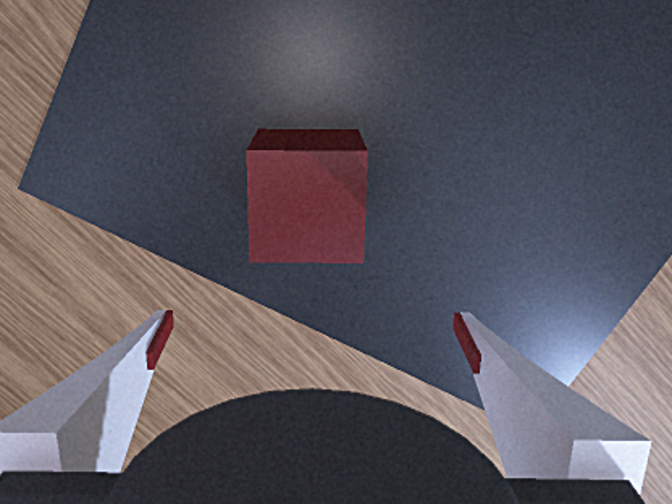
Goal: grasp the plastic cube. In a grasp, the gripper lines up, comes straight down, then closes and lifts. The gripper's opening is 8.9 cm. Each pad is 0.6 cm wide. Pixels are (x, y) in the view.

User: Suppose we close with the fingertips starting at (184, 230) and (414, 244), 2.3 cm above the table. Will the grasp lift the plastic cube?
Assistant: Yes
